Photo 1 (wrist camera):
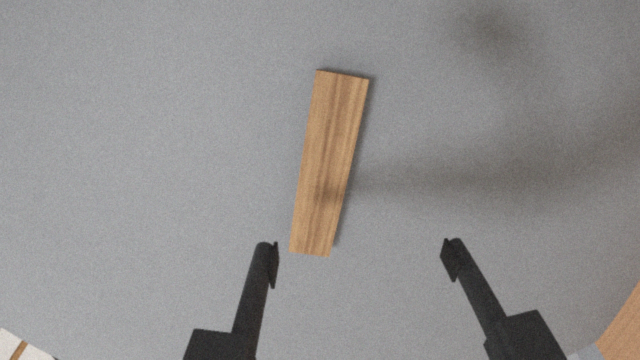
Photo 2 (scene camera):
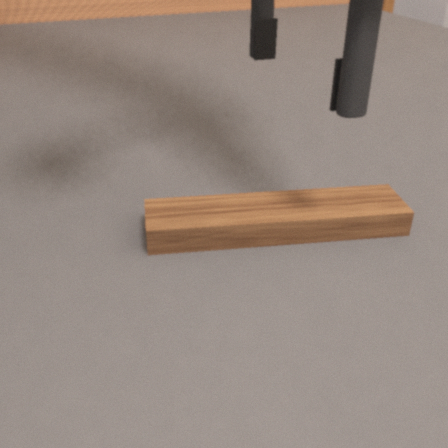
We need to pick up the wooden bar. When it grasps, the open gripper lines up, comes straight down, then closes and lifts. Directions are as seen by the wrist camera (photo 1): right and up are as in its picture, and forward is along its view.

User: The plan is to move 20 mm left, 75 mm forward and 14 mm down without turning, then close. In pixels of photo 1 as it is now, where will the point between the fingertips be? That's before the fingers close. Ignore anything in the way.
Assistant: [320, 245]

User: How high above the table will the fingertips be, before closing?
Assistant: 4 mm

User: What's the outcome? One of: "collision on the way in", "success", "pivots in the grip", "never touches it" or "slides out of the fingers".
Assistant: success
